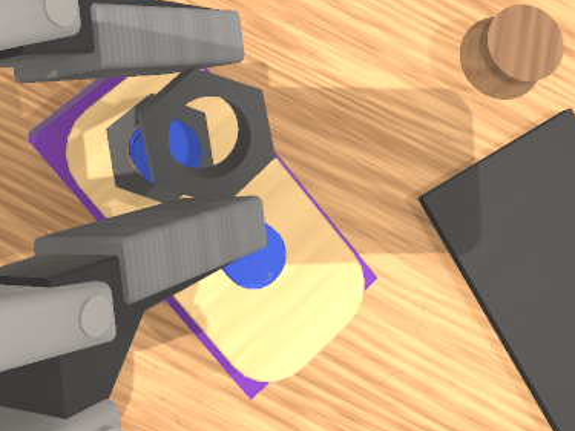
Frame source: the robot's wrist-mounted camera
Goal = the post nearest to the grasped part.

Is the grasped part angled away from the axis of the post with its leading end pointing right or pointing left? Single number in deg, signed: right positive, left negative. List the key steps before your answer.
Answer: Leading end at x=200, y=130
10 mm back along its center line: x=210, y=137
If it were straight, that would be at x=209, y=131
The difference has a component of 0.7 px right
At about 6.38 px/mm, that's 0.7 / 6.38 = 0.1 mm
Its back end leans asin(0.1 / 10) = 1° that way, so its leading end points left
=> -1
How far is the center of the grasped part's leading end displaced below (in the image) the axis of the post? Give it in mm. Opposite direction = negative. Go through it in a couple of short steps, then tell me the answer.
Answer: Leading end at x=200, y=130, post at x=169, y=152
Gap along the axis ≈ 4.8 mm
Pushed straight on, it lands at x=196, y=129
Its miss has a component of 22.7 px up in the image
Scale that way ≈ 5.76 px/mm
Offset = 22.7 / 5.76 = 3.9 mm
=> -3.9
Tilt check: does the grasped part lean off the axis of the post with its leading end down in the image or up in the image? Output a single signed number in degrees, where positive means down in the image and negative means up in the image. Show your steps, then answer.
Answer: Leading end at x=200, y=130
10 mm back along its center line: x=210, y=137
If it were straight, that would be at x=209, y=131
The difference has a component of 6.2 px down in the image
At about 6.43 px/mm, that's 6.2 / 6.43 = 1.0 mm
Its back end leans asin(1.0 / 10) = 6° that way, so its leading end points up in the image
=> -6
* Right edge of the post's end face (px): x=202, y=152
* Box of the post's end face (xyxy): [135, 119, 202, 186]
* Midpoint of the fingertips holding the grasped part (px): x=210, y=132
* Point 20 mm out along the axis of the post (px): x=182, y=158
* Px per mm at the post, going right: 5.8
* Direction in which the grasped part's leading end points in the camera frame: [-0.26, -0.04, 0.97]
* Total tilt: 6°
